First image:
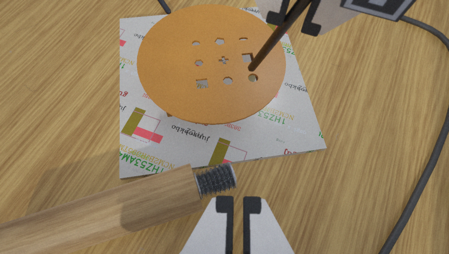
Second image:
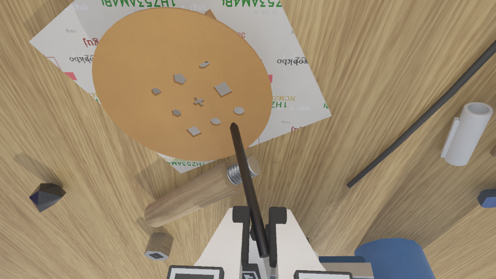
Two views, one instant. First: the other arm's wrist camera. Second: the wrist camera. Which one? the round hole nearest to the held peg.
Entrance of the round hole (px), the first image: (253, 77)
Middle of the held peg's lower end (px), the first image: (250, 69)
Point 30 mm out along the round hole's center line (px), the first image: (261, 43)
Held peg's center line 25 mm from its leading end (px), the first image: (265, 49)
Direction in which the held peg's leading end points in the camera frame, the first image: [-0.22, 0.20, 0.95]
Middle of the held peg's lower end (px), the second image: (233, 123)
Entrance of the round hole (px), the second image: (238, 111)
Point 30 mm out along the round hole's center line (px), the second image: (234, 150)
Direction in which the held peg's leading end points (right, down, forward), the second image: [-0.21, -0.77, 0.61]
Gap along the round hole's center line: 9 mm
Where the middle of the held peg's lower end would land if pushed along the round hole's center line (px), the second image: (234, 113)
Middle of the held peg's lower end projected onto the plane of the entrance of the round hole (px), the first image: (248, 78)
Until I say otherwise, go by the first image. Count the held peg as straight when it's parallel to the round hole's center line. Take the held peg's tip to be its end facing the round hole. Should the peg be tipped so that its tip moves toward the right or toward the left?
Its tip should move toward the right.
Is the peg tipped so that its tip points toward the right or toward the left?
Its tip points toward the left.
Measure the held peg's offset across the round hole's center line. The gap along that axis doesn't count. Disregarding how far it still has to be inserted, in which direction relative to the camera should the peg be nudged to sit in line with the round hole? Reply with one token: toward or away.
away
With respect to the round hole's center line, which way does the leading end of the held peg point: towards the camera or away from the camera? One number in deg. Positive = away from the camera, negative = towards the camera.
10
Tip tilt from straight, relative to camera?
10° away from the camera.
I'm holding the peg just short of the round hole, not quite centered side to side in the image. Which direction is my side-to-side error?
Leftward.
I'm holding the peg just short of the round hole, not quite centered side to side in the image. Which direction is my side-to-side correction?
Rightward.
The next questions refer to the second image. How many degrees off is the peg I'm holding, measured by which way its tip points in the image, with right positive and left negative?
-16°
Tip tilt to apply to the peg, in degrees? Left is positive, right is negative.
-16°
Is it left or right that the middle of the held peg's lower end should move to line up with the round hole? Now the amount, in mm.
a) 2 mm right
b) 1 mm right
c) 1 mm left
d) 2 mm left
a
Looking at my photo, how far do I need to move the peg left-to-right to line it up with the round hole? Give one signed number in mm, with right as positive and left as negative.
+2 mm
